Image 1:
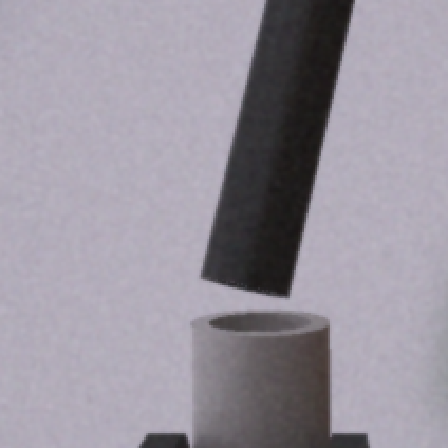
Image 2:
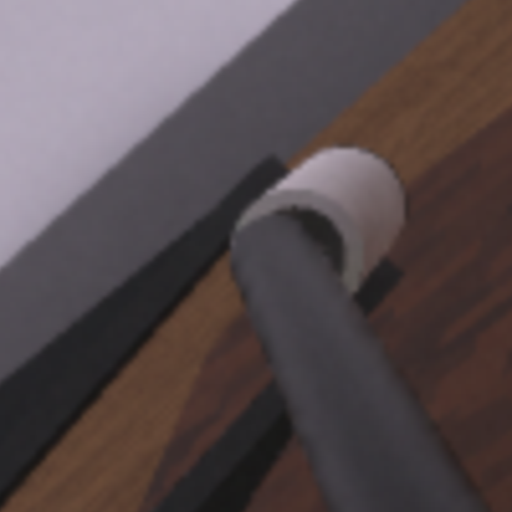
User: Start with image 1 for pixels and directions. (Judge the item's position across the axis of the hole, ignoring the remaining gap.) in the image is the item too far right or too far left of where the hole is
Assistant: too far left
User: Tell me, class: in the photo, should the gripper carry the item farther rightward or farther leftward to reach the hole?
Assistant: It should carry it farther rightward.
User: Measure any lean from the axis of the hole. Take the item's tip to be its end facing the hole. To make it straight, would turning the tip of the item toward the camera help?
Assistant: No
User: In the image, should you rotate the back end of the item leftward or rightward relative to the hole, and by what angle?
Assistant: Leftward, 14°
